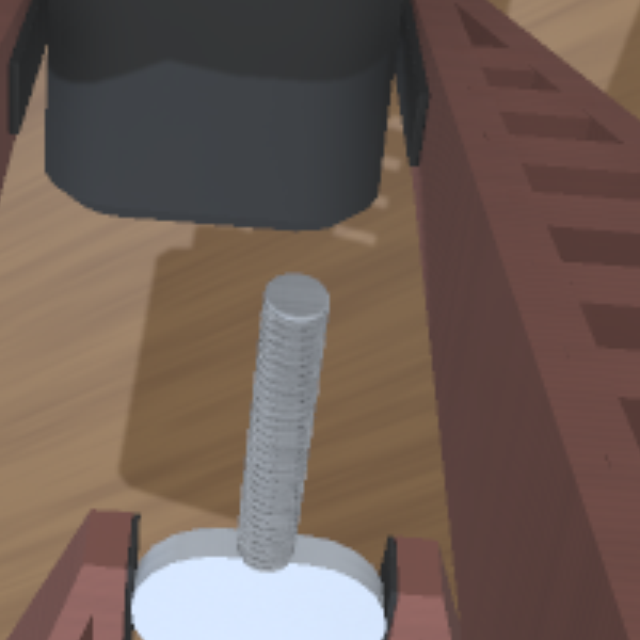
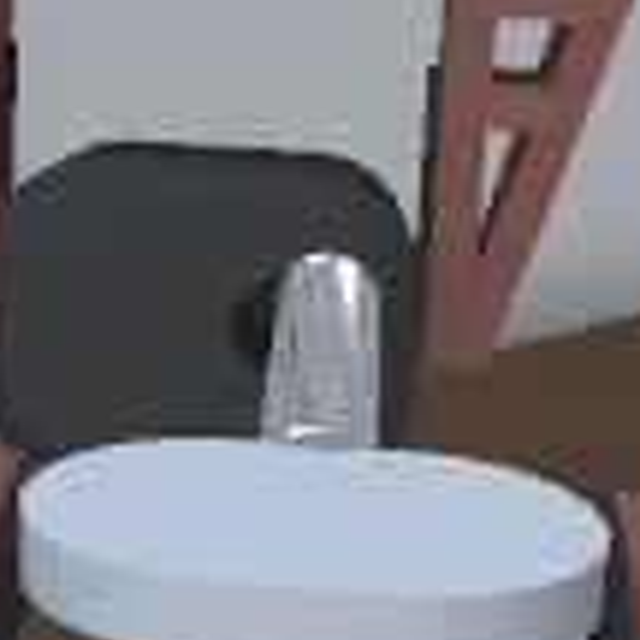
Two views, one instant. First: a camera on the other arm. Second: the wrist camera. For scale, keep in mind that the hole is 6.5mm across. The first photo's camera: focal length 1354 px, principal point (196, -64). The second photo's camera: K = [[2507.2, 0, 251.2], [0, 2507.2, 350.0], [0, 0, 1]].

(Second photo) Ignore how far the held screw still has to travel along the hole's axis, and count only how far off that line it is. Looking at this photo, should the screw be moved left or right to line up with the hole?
It should be moved left.
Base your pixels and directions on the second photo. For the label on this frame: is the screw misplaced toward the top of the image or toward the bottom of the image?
Top
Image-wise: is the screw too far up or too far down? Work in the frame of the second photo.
Too far up
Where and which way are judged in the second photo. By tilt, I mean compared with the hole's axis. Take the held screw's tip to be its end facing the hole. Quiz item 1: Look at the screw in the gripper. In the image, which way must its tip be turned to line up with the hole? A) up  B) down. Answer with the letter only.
B
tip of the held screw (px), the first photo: (297, 294)
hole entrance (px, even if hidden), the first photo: (274, 183)
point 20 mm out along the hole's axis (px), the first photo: (256, 372)
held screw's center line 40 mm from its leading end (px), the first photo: (259, 589)
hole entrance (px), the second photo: (282, 327)
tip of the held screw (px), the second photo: (328, 298)
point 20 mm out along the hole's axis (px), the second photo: (275, 371)
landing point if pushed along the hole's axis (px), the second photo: (328, 282)
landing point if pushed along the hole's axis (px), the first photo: (306, 204)
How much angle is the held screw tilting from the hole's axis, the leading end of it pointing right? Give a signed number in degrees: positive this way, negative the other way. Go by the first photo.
+1
